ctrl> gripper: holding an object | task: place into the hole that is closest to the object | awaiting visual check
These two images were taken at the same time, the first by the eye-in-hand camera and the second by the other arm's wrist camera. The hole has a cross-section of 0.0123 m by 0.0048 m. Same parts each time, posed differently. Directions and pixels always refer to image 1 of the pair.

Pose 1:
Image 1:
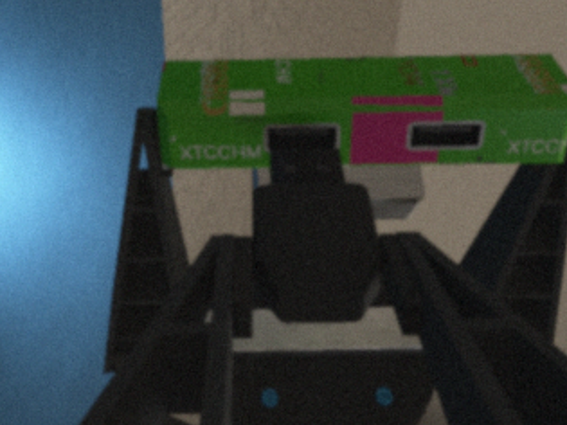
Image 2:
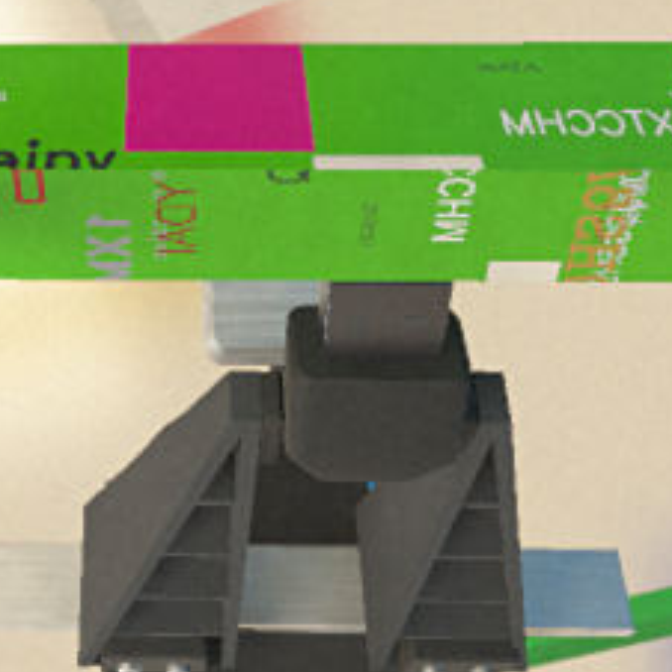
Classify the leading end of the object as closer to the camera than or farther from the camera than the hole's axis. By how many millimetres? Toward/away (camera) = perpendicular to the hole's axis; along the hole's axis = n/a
0.0 mm
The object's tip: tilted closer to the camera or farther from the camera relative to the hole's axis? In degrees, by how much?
0°
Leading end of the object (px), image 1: [304, 158]
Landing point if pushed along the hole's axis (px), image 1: [301, 138]
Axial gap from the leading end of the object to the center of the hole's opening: 5.9 mm

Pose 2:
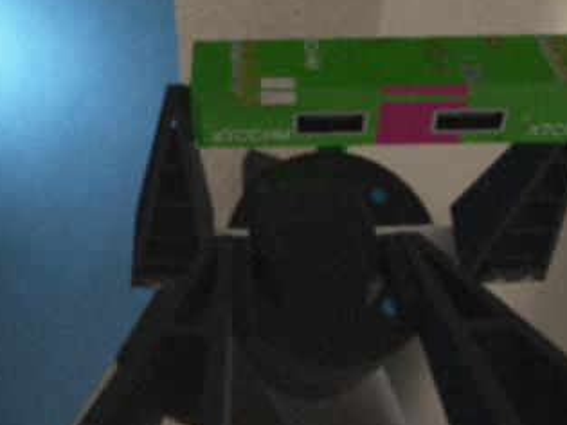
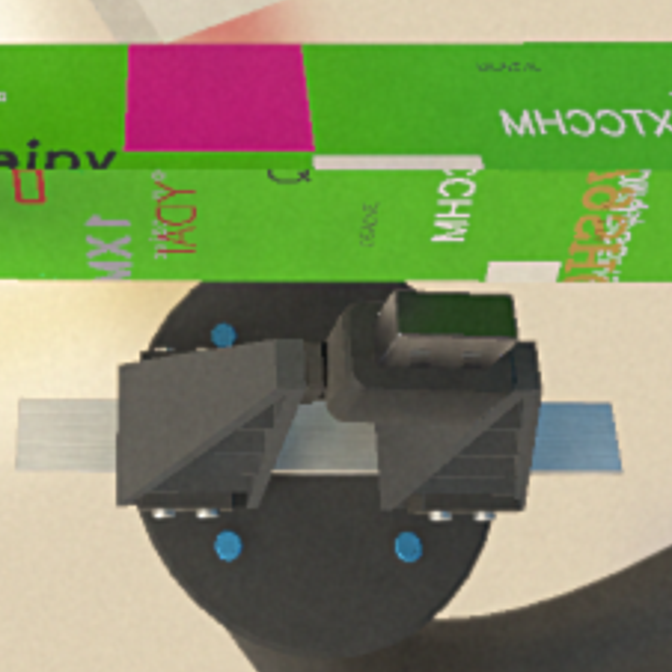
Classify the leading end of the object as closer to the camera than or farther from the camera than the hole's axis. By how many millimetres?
0.4 mm farther
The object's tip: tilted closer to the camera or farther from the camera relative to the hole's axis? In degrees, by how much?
20° farther
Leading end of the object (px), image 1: [295, 178]
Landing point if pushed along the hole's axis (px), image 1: [291, 128]
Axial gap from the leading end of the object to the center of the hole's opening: 12.0 mm

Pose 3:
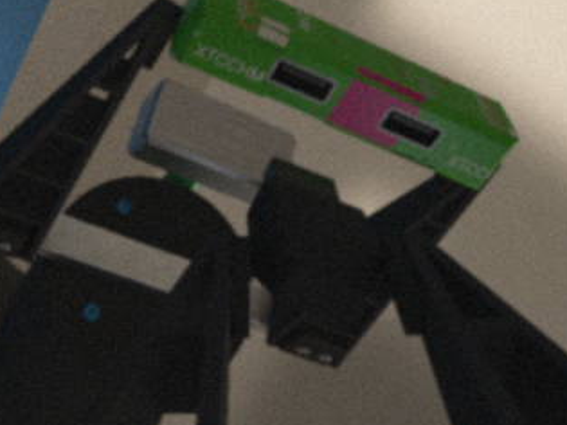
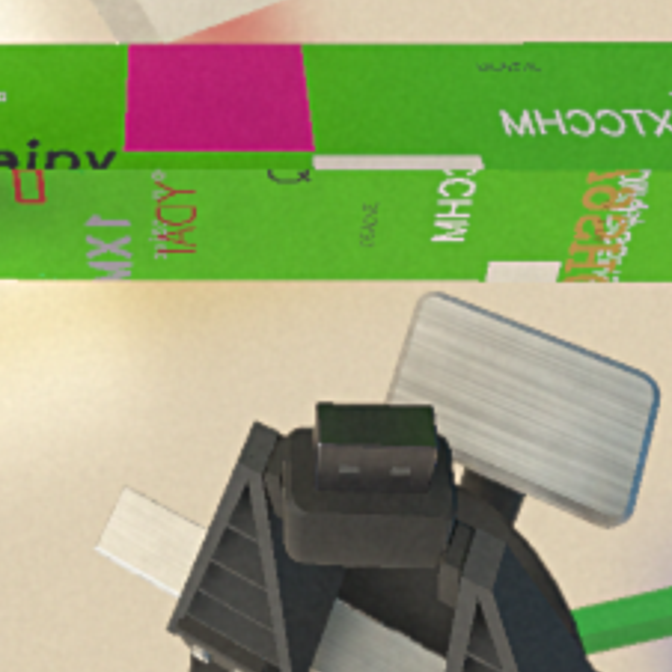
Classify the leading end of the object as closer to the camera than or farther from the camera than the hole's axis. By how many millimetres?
4.7 mm farther
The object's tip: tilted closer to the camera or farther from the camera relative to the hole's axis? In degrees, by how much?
9° farther
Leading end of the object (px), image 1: [298, 177]
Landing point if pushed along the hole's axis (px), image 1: [290, 102]
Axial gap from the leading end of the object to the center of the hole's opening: 23.8 mm
